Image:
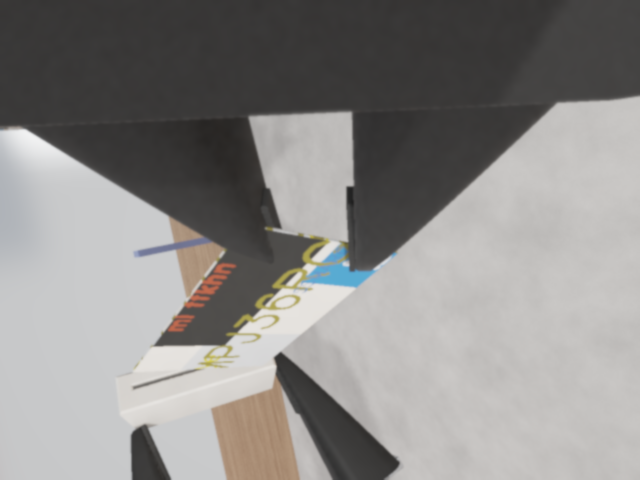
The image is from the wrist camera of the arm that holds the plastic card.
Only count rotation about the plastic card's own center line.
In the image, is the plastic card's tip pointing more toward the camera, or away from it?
away
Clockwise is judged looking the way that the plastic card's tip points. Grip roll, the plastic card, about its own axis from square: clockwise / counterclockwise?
counterclockwise
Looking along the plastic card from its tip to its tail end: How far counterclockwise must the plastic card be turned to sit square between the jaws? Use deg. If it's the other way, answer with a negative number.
24
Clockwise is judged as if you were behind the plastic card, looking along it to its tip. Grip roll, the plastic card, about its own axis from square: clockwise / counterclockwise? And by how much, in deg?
counterclockwise, 24°
